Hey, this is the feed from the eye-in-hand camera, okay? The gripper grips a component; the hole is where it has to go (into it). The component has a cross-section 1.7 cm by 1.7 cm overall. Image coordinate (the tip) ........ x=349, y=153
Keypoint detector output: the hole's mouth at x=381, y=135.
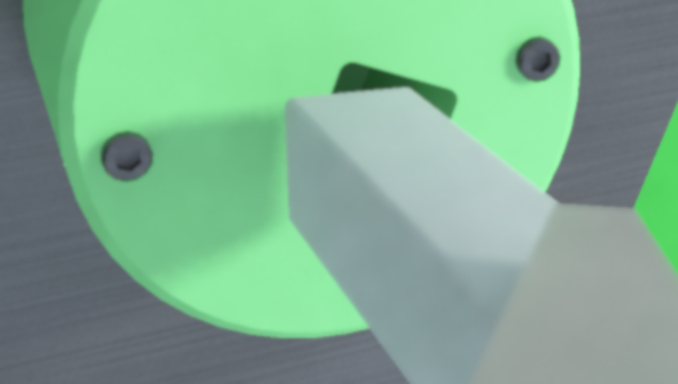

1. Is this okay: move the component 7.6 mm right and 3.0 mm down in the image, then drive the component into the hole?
No. Tilt the component's rear end 5.0° down in the image, pivoting on its tip. Twist it 20.6° clockwise, as seen from its rear end. Then make that move, and push it straight in.
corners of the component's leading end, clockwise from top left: x=291, y=103, x=403, y=93, x=405, y=201, x=295, y=214
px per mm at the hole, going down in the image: 6.7
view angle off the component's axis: 22.3°
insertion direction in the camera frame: [-0.41, -0.34, 0.85]
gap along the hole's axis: 11.4 mm
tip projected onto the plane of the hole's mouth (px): x=326, y=124
